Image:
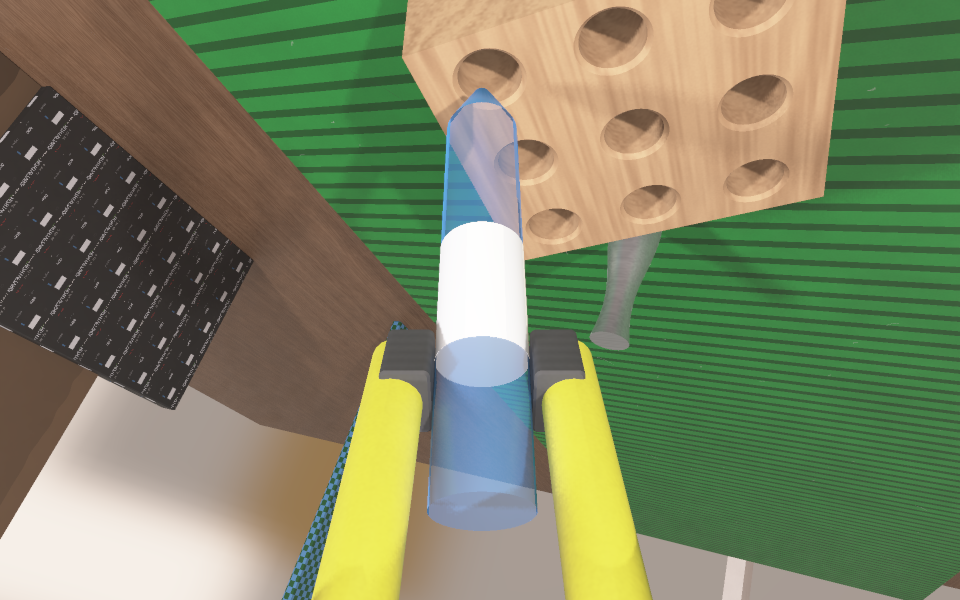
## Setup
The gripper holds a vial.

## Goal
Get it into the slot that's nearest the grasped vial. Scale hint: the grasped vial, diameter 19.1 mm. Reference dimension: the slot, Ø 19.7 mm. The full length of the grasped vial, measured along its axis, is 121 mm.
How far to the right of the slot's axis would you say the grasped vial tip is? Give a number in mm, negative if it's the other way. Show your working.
Tip at x=481, y=94, slot at x=489, y=80
Gap along the axis ≈ 12.0 mm
Pushed straight in, it lands at x=481, y=67
Its miss has a component of 7.6 px to the left
Scale that way ≈ 3.32 px/mm
Offset = 7.6 / 3.32 = 2.3 mm
=> -2.3
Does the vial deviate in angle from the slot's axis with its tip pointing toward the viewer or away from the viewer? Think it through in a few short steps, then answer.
Tip at x=481, y=94
50 mm back along its center line: x=482, y=218
If it were straight, that would be at x=481, y=231
The difference has a component of 12.9 px toward the viewer
At about 2.6 px/mm, that's 12.9 / 2.6 = 5.0 mm
Its rear end leans asin(5.0 / 50) = 6° that way, so its tip points away from the viewer
=> Away
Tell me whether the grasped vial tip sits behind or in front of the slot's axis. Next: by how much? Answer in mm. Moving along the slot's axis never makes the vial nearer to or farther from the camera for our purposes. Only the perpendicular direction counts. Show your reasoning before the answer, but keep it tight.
Tip at x=481, y=94, slot at x=489, y=80
Gap along the axis ≈ 12.0 mm
Pushed straight in, it lands at x=481, y=67
Its miss has a component of 12.8 px toward the viewer
Scale that way ≈ 2.77 px/mm
Offset = 12.8 / 2.77 = 4.6 mm
=> In front, 4.6 mm
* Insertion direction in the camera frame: [0.00, -0.85, 0.53]
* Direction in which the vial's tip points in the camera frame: [0.00, -0.79, 0.61]
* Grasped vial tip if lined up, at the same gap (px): x=489, y=107
